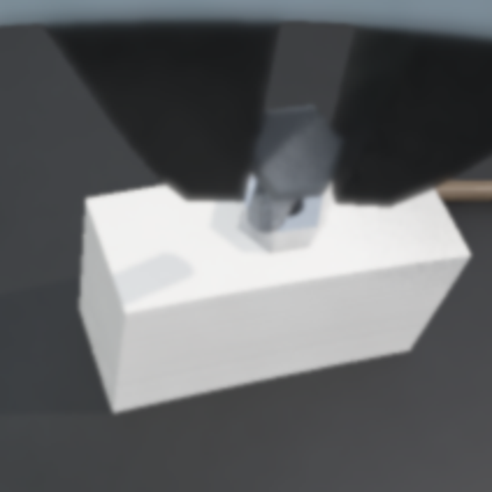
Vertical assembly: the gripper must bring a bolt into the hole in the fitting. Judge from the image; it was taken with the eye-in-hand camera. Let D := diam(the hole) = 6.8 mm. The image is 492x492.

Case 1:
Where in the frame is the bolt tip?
(265, 215)
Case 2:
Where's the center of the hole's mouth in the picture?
(284, 201)
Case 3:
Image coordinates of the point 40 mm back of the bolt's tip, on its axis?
(296, 149)
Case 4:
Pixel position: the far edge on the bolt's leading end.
(272, 197)
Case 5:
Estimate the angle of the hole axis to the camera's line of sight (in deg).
43.2°
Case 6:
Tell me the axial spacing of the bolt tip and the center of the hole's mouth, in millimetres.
7.7 mm
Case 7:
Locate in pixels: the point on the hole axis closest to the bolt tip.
(295, 170)
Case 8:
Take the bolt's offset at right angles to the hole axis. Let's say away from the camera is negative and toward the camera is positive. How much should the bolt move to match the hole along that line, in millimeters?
-11.3 mm
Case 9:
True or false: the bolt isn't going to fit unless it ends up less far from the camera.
False
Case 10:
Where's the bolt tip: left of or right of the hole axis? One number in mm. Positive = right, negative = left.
-2.1
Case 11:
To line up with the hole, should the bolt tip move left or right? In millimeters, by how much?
Right, 2.1 mm
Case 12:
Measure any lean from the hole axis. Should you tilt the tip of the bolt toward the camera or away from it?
toward
